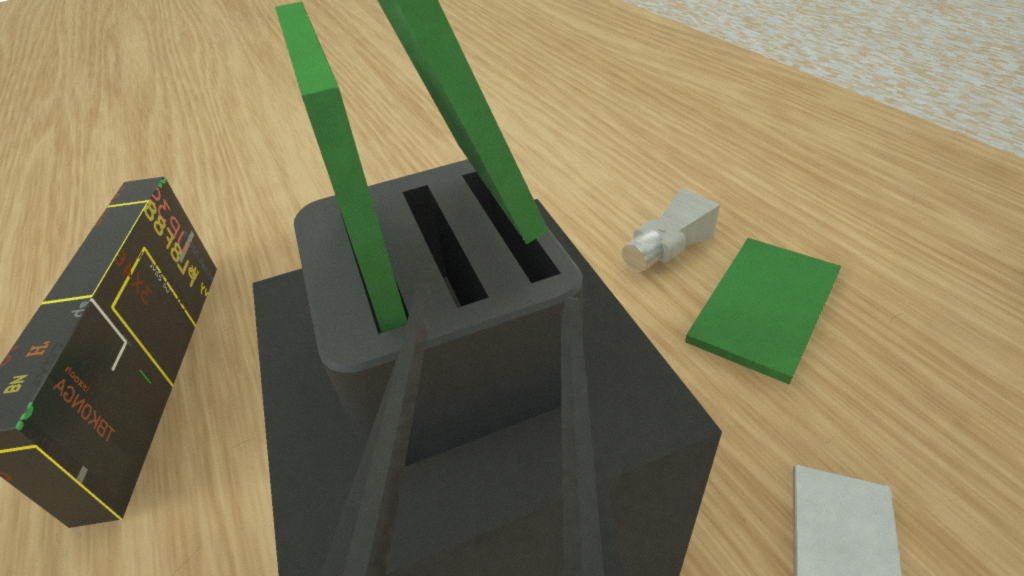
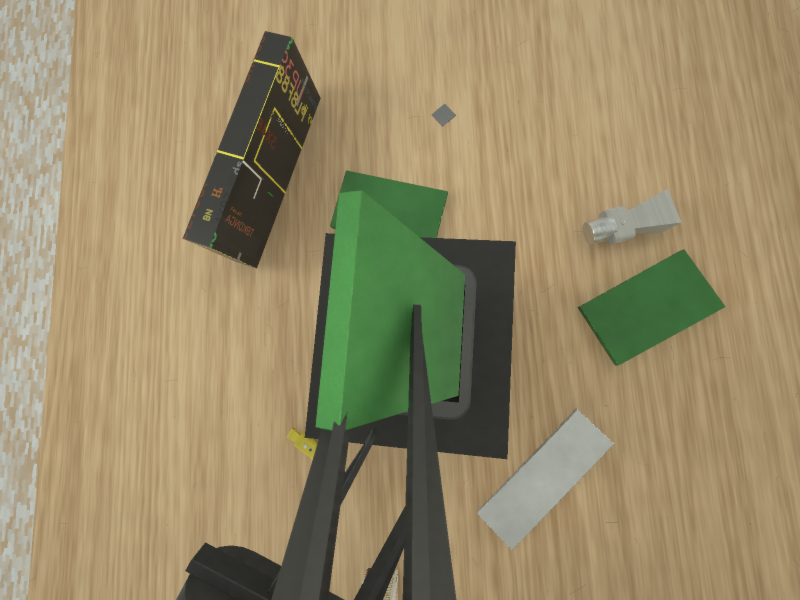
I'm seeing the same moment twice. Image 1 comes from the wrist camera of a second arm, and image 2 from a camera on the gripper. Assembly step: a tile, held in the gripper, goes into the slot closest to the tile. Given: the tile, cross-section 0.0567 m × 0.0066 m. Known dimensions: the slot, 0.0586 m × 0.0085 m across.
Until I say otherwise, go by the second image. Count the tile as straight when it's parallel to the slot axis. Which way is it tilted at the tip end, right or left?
right
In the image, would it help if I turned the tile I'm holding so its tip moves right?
No
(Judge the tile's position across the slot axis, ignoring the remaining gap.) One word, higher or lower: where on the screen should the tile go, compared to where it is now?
lower
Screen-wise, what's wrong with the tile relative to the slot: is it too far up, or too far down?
It's too far up on the screen.
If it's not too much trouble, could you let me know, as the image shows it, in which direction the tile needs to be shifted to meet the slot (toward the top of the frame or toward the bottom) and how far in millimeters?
Toward the bottom of the frame, 3.6 mm
